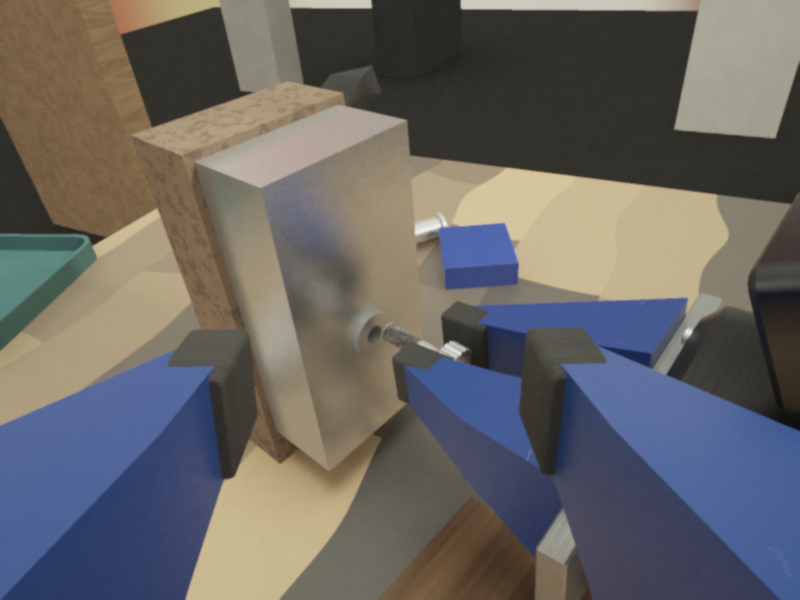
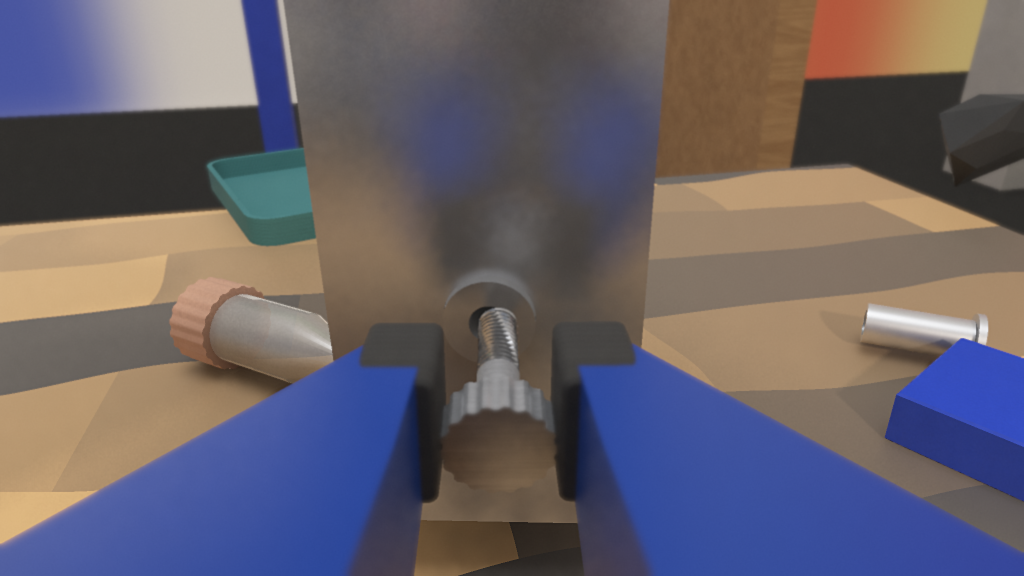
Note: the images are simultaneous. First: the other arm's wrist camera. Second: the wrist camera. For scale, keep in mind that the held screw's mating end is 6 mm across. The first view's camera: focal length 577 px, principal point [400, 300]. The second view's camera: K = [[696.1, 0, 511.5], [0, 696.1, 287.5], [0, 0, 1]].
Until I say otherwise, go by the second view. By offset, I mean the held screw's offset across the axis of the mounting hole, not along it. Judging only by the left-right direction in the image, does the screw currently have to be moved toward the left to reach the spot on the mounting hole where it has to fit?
Yes
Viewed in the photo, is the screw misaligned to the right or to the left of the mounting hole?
Right
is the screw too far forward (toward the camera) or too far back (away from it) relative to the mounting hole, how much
too far forward, 2.7 mm
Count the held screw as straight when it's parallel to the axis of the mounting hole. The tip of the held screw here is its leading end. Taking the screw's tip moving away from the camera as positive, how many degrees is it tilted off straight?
-6°
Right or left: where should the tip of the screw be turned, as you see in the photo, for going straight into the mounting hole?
right
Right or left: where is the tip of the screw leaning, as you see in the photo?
left
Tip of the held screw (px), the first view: [387, 330]
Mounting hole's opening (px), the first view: [374, 334]
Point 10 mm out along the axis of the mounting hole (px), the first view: [397, 347]
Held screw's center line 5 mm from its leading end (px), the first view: [399, 337]
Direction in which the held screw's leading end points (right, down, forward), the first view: [-0.78, -0.41, 0.47]
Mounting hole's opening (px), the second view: [488, 324]
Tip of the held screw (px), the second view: [498, 322]
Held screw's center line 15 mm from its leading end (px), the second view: [498, 386]
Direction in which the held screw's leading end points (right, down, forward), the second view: [-0.02, -0.53, 0.85]
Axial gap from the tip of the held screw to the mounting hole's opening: 4.2 mm
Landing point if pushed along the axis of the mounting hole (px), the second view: [499, 310]
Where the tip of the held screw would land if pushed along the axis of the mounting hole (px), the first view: [377, 326]
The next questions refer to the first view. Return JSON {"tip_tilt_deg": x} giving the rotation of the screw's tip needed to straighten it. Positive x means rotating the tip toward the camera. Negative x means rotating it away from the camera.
{"tip_tilt_deg": -7}
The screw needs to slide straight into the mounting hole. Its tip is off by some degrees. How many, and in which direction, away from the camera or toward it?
7 degrees, toward the camera.
